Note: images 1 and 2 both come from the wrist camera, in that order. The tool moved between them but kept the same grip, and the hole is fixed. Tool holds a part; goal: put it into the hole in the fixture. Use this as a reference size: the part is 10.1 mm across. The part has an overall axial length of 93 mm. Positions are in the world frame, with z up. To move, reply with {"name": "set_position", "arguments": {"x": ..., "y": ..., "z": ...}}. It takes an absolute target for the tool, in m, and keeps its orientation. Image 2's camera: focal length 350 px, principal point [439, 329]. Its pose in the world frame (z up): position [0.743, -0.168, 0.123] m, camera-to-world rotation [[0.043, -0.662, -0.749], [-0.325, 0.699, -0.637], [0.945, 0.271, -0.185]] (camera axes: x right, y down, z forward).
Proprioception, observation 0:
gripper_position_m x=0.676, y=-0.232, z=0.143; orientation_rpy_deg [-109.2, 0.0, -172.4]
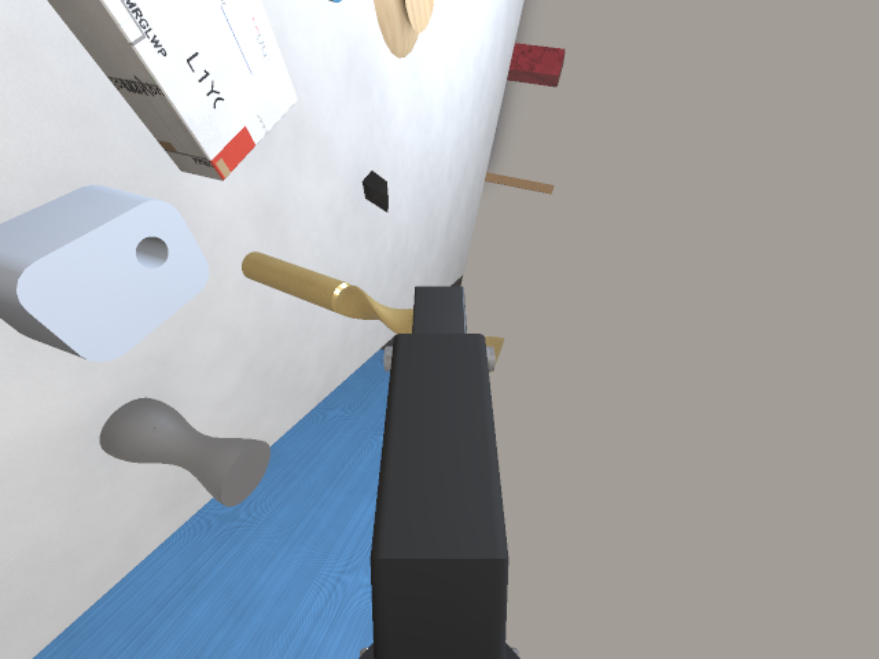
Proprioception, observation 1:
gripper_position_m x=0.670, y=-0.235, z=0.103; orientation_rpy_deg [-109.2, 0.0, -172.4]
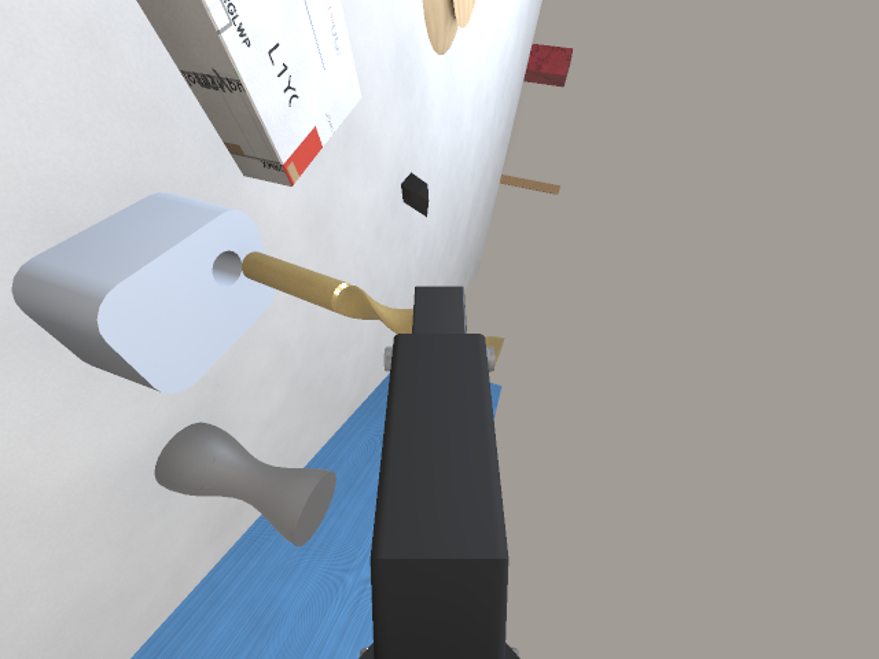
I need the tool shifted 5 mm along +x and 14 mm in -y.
{"name": "set_position", "arguments": {"x": 0.675, "y": -0.249, "z": 0.103}}
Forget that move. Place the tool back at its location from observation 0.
{"name": "set_position", "arguments": {"x": 0.676, "y": -0.232, "z": 0.143}}
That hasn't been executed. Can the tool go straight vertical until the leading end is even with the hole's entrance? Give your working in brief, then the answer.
Now at x=0.670, y=-0.235, z=0.103
Move by x=0.000, y=0.000, z=-0.002
x: 0.670 + 0.000 = 0.670
y: -0.235 + 0.000 = -0.235
z: 0.103 - 0.002 = 0.101
So: {"name": "set_position", "arguments": {"x": 0.670, "y": -0.235, "z": 0.101}}
